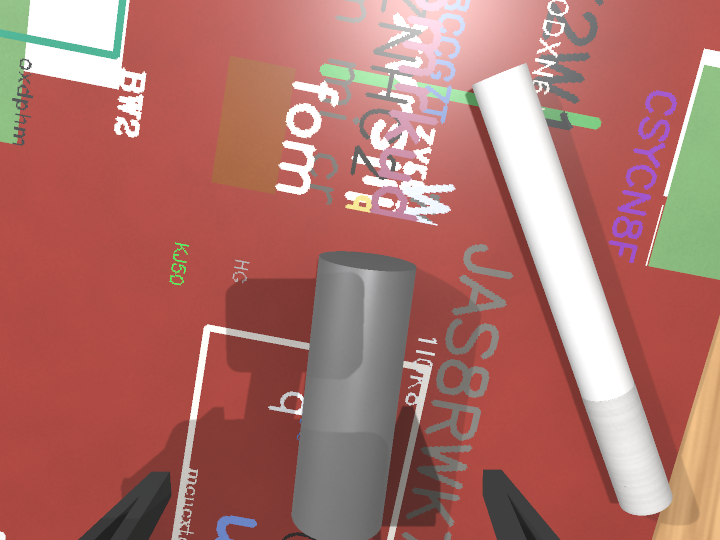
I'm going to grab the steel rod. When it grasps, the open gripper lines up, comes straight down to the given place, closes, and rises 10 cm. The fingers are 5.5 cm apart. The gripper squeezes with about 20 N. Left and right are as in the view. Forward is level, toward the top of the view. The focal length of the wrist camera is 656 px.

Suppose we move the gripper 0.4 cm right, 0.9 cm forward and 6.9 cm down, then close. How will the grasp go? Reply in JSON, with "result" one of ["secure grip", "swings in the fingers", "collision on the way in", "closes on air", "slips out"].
{"result": "slips out"}

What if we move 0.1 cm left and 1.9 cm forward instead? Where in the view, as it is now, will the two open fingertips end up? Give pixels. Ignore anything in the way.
[159, 383] and [480, 380]

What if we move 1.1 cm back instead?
[174, 539] and [480, 537]

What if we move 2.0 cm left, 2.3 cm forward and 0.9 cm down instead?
[68, 346] and [368, 343]

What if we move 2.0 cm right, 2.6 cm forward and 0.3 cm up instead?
[279, 344] and [613, 342]
